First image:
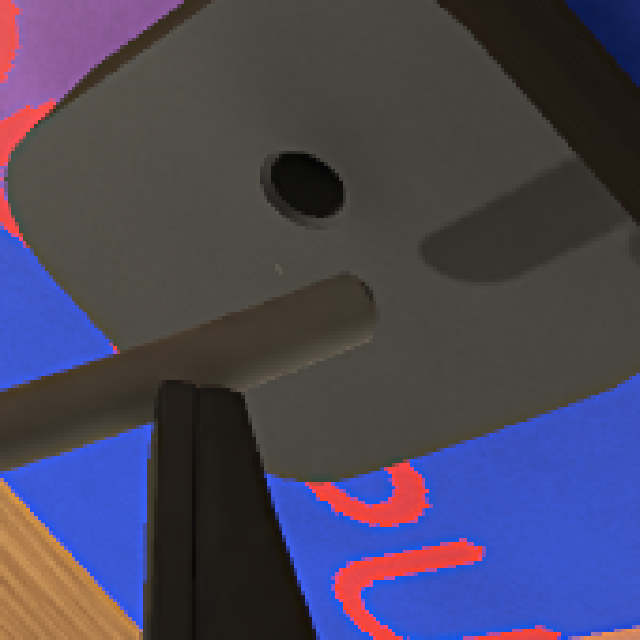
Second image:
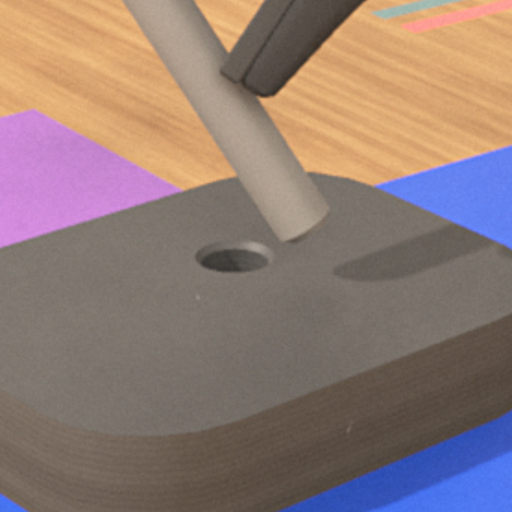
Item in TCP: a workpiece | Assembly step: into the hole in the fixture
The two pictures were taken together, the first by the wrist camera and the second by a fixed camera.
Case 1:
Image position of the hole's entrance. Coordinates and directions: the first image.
(303, 190)
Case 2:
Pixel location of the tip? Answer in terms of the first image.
(364, 303)
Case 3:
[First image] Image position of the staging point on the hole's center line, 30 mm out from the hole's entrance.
(86, 460)
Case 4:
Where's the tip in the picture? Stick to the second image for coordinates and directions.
(309, 231)
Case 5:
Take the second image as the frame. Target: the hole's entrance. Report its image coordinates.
(234, 256)
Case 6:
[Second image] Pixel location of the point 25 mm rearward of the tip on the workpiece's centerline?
(166, 13)
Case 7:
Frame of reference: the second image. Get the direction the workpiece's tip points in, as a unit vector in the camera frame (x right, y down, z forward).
[0.51, 0.83, 0.21]
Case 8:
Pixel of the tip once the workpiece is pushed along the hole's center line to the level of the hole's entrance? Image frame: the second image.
(308, 279)
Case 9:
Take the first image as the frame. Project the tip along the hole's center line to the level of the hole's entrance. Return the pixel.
(393, 260)
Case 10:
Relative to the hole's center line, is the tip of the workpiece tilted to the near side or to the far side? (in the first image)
Near side
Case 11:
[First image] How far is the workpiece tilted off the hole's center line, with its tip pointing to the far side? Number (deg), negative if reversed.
-12
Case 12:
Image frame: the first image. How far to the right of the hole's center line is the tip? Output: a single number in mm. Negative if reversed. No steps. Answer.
8.9
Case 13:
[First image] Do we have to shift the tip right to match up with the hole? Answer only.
No
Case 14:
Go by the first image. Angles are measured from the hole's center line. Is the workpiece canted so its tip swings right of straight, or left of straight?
Right
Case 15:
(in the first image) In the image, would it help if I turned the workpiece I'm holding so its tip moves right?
No
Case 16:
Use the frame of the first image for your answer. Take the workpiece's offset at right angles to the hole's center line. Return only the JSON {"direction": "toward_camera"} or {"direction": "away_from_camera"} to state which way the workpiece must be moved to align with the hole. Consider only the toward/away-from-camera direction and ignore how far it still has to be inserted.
{"direction": "toward_camera"}
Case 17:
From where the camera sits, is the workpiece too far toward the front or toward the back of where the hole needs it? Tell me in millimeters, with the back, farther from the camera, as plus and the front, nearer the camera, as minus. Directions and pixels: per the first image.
+1.0 mm
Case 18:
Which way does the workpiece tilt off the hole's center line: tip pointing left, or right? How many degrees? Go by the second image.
Right, 33 degrees
